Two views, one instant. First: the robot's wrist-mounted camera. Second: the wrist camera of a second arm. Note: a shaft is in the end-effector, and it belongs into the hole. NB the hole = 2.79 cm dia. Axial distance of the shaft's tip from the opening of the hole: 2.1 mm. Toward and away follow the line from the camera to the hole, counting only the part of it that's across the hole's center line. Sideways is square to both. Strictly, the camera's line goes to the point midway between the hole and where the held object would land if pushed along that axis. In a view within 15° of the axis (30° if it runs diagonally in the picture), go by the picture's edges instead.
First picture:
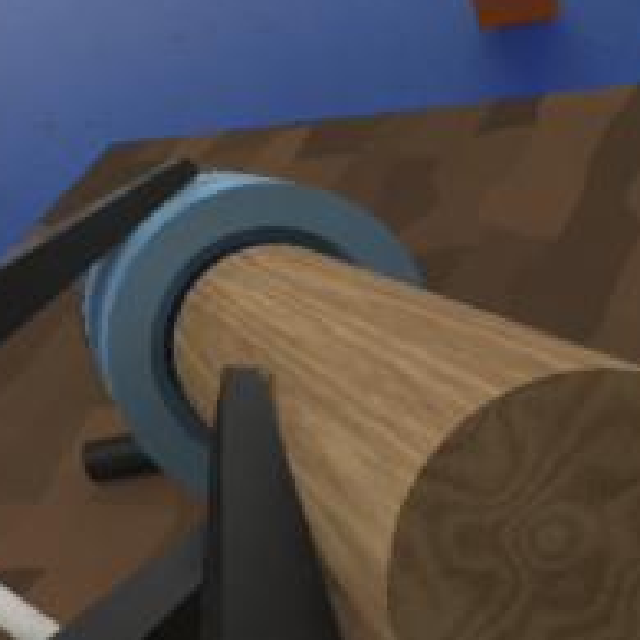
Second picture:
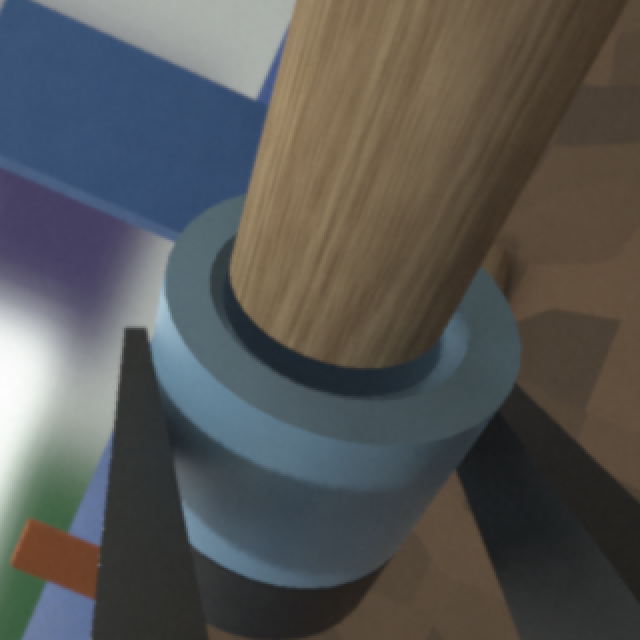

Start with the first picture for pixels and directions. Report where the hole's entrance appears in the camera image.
[270, 346]

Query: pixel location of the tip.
[274, 345]

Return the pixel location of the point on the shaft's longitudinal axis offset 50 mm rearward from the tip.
[394, 431]

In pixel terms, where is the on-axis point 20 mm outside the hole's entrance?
[308, 374]

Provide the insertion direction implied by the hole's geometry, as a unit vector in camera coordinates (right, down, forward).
[-0.02, -0.08, 1.00]

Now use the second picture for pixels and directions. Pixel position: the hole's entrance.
[335, 297]

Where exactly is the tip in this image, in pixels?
[336, 284]

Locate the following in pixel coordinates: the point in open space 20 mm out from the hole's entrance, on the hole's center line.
[384, 175]

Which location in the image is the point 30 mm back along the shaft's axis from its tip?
[416, 78]

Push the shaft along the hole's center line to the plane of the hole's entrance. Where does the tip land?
[332, 295]

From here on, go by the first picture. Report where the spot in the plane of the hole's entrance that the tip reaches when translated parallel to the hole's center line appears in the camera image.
[271, 342]

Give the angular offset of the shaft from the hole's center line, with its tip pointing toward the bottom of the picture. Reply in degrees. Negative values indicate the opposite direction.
0

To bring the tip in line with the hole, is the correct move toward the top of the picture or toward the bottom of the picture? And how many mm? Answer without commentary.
down, 0.5 mm

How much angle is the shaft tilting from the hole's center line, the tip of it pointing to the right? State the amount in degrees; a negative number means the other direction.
0

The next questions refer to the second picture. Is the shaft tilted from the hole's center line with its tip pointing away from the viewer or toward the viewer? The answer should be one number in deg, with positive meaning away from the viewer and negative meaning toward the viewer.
0
